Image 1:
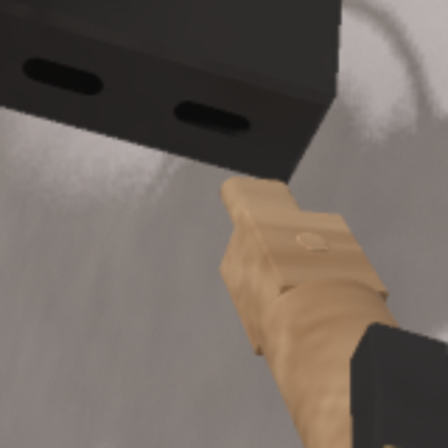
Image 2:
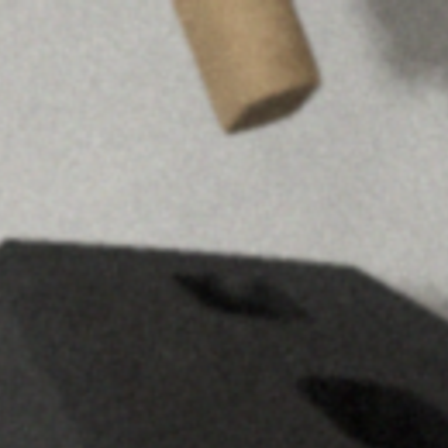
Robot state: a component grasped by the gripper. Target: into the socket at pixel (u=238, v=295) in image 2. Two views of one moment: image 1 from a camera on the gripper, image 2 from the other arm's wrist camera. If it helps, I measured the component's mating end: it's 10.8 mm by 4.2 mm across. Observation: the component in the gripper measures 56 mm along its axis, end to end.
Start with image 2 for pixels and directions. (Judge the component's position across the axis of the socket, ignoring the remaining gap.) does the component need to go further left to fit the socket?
yes
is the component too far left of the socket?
no
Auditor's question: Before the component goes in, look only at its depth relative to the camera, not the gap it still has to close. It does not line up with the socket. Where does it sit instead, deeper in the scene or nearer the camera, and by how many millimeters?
Deeper in the scene, 8.7 mm
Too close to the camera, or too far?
Too far.
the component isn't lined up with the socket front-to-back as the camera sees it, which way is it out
back, away from the camera
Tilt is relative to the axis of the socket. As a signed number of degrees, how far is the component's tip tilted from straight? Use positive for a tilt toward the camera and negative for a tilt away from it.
+11.6°
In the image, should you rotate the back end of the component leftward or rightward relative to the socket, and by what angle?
Rightward, 24.3°
